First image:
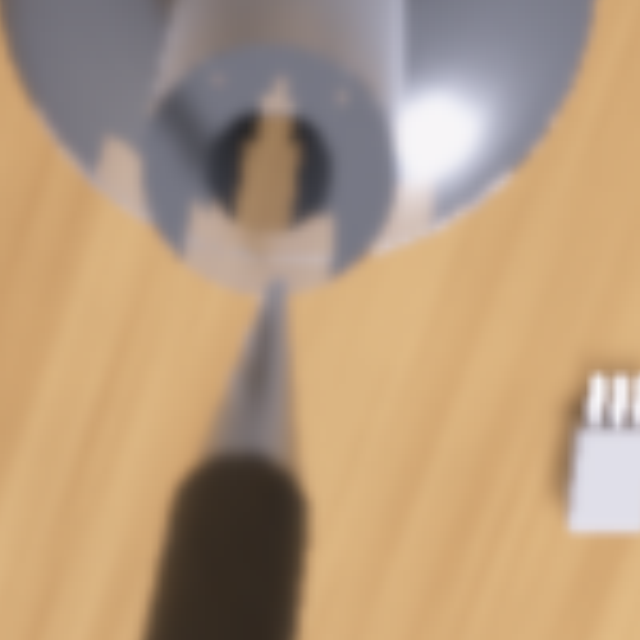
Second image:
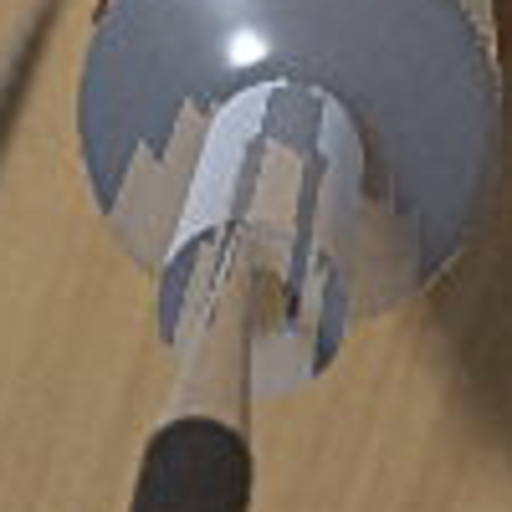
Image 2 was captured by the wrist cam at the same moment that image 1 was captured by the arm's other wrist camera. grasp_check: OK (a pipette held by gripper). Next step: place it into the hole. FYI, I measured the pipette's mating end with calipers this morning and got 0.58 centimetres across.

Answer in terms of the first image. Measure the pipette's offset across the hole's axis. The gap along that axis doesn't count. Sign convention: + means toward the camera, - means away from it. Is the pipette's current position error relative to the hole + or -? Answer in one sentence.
The error is -.
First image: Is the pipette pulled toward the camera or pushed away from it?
pushed
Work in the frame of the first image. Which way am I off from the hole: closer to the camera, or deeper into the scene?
Deeper into the scene.
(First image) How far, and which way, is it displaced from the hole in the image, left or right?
1.1 mm right
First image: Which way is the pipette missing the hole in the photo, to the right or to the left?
It's missing it to the right.
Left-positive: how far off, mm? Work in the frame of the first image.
-1.1 mm
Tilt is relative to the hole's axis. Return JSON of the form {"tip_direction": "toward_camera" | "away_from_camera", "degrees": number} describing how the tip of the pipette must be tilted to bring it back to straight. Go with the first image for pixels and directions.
{"tip_direction": "toward_camera", "degrees": 2}
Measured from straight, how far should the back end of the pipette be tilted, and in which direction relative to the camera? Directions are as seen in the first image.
2°, away from the camera
